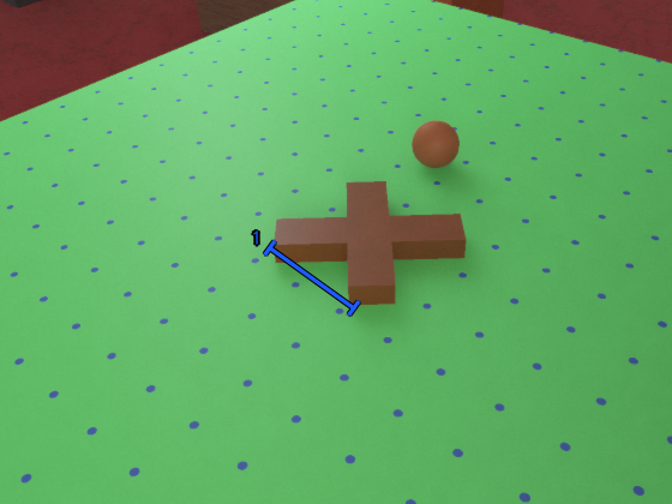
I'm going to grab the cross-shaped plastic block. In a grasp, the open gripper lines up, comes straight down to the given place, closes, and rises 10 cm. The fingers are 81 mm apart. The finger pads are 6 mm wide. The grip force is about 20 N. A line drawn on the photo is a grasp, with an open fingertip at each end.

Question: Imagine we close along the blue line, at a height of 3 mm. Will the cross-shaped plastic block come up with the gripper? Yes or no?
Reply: No
